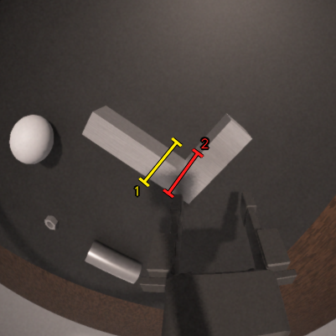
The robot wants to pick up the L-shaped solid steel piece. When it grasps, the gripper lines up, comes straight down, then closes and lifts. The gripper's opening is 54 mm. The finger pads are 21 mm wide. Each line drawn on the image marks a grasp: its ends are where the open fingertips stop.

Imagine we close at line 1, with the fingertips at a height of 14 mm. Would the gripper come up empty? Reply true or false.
false
